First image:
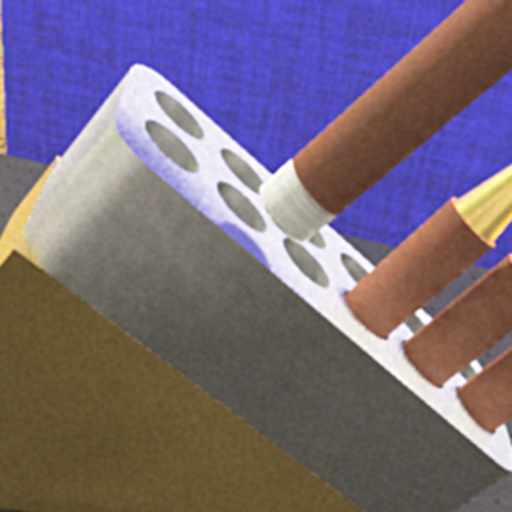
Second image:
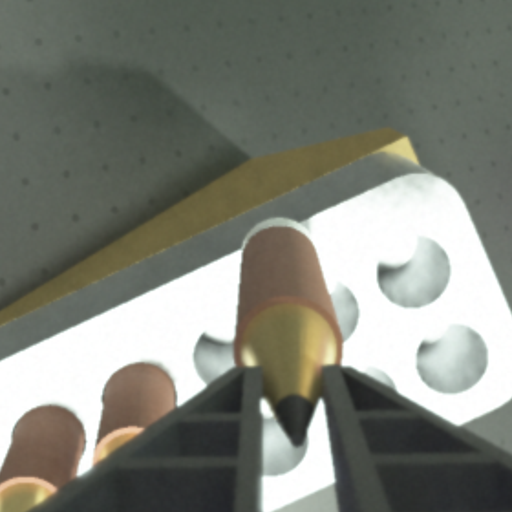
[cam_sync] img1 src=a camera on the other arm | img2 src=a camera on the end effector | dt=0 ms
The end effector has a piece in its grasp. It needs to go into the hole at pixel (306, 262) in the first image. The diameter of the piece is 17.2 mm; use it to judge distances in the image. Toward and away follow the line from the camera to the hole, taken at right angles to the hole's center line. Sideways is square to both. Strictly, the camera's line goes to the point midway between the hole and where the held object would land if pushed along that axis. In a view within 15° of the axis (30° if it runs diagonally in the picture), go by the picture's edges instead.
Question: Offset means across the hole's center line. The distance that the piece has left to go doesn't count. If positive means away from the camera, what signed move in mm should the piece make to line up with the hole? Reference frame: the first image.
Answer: +27 mm
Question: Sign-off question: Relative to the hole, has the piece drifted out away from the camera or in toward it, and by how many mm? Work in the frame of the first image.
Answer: In toward the camera, 27 mm
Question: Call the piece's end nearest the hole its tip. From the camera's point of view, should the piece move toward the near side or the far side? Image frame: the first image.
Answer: Toward the far side.
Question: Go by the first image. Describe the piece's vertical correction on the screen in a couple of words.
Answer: Move it down
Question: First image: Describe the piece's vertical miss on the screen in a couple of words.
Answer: Too far up
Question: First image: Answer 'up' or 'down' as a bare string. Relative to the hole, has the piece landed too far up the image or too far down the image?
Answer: up
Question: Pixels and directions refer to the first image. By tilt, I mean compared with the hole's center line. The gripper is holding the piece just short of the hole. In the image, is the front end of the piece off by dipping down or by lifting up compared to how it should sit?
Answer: up
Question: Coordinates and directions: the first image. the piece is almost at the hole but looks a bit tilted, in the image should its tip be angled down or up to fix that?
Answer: its tip should be angled down.
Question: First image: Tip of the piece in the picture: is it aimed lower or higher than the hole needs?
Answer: higher
